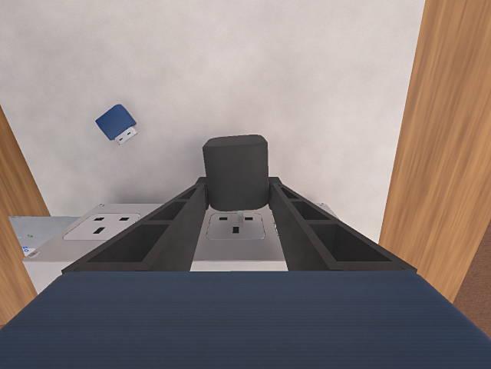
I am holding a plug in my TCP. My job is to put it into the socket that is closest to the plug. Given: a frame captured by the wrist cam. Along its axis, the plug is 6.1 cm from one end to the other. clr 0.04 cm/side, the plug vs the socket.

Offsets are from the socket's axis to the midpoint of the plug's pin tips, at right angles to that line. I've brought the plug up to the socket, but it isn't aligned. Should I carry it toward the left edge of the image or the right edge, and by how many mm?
The left edge, 4 mm
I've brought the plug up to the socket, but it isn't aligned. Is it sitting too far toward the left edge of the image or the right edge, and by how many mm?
The right edge, 4 mm
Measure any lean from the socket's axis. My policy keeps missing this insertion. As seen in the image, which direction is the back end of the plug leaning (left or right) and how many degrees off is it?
Left, 4 degrees
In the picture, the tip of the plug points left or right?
right
